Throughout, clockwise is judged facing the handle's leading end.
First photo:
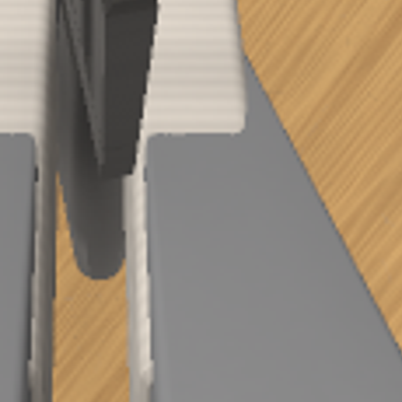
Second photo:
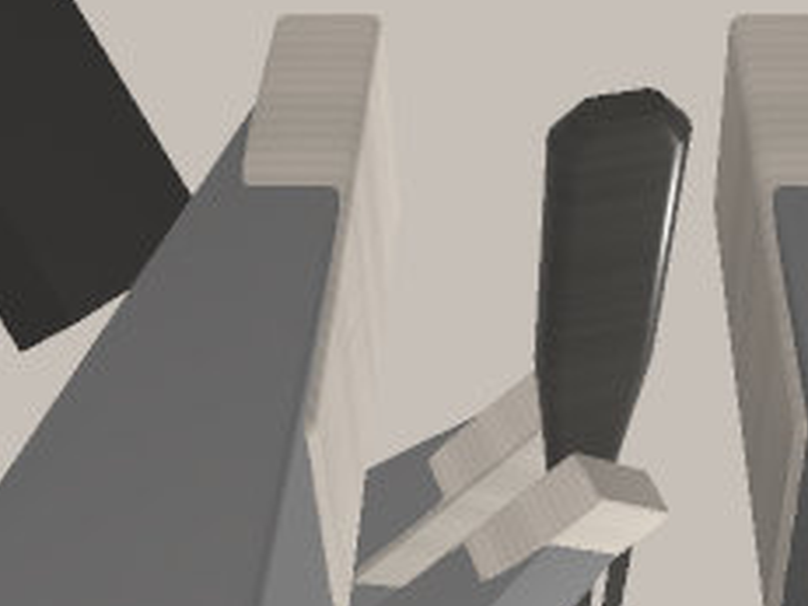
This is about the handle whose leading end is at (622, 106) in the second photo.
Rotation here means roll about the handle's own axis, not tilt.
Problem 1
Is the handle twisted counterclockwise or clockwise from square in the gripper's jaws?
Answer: Clockwise

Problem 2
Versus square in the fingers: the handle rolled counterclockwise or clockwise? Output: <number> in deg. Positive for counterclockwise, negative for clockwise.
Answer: -11
